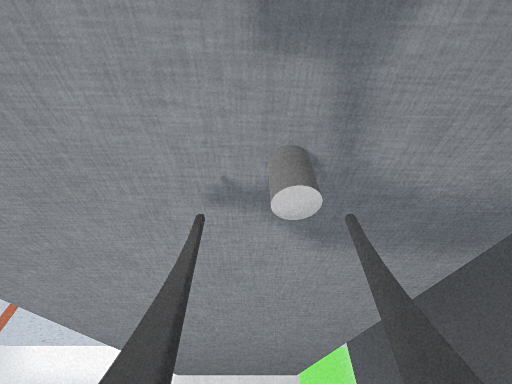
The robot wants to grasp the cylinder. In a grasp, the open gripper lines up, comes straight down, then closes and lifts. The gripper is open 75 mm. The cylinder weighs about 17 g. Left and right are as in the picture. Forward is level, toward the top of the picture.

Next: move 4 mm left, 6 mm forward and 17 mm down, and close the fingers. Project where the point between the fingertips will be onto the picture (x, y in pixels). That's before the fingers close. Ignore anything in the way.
[266, 187]

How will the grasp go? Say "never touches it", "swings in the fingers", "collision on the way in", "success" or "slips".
success
